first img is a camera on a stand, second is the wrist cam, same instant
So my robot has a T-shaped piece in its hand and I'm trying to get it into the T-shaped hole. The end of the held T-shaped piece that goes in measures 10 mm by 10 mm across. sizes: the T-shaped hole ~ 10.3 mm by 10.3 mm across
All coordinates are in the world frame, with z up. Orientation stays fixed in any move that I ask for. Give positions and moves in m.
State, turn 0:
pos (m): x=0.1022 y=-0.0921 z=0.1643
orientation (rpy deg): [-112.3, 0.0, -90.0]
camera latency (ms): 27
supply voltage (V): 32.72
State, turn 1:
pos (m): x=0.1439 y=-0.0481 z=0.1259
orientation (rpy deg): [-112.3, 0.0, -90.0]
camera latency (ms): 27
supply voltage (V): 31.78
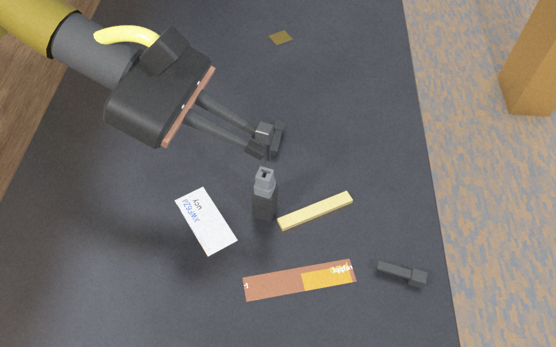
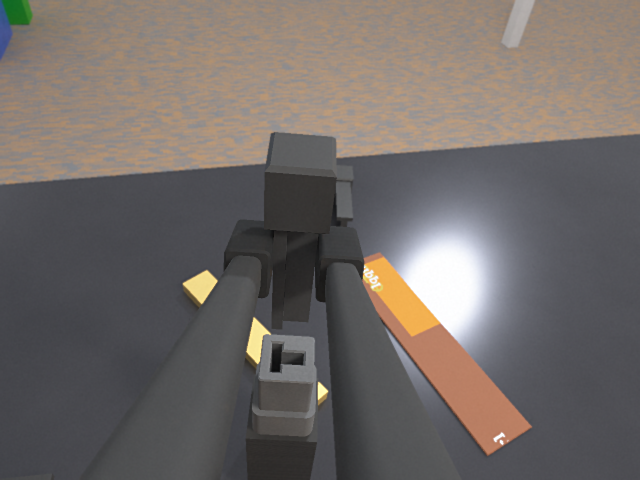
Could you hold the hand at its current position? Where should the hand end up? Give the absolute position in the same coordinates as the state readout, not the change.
x=0.1439 y=-0.0481 z=0.1259

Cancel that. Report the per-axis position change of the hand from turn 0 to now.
x=0.0417 y=0.0440 z=-0.0384
